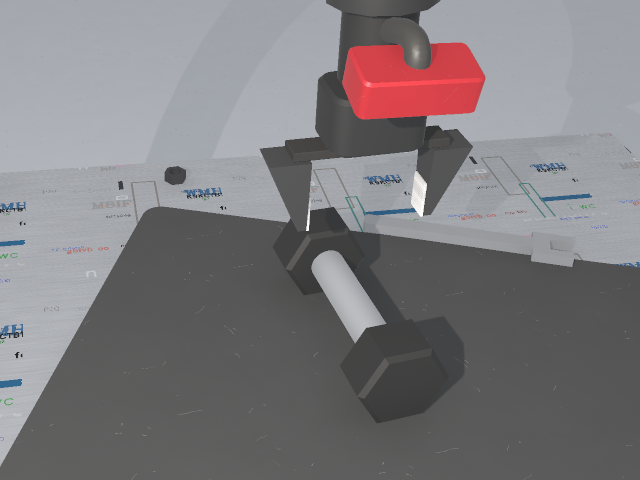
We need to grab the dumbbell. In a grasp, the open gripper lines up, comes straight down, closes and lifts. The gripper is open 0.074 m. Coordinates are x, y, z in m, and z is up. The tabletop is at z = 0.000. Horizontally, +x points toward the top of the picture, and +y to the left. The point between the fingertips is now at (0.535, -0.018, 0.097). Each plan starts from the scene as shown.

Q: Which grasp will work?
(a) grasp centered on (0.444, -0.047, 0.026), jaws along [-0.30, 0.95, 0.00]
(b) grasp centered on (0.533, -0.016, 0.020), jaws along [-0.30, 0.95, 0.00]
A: (b)
